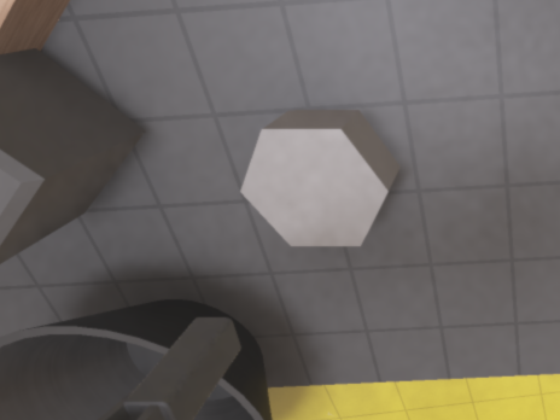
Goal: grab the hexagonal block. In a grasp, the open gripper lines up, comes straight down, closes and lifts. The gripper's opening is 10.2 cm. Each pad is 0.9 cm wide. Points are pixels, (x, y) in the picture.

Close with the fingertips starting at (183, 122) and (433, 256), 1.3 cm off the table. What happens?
It's held firmly, and lifts cleanly.
